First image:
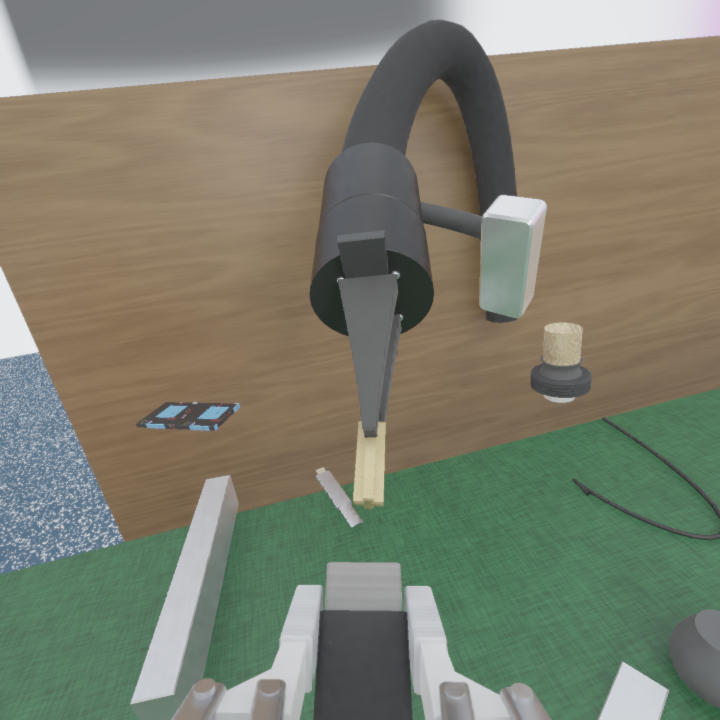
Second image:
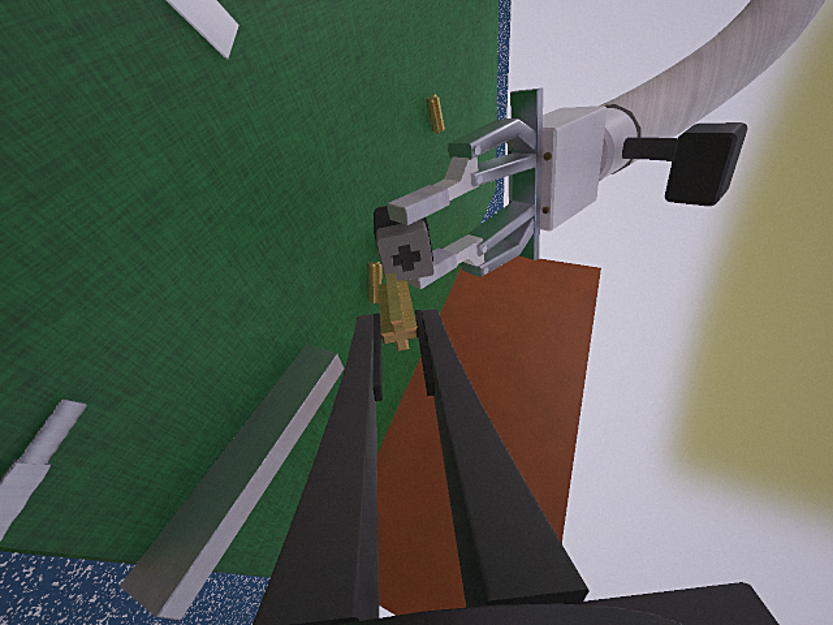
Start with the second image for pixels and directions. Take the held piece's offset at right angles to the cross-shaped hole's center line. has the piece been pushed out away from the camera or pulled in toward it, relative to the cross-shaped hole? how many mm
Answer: pulled in toward the camera, 0.9 mm
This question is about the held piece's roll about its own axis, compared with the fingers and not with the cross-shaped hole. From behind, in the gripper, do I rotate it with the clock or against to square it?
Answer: with
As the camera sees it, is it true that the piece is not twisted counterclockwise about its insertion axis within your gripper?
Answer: No
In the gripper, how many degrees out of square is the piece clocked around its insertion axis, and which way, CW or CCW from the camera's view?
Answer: 6° CCW
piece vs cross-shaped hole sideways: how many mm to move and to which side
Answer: 7.5 mm, right
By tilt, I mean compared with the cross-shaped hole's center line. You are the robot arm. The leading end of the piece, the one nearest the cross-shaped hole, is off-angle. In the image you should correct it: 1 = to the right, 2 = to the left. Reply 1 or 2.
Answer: 1
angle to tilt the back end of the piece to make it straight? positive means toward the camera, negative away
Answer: -3°
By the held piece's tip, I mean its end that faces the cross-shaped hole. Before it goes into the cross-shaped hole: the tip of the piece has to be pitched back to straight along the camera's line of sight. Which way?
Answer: Toward the lens
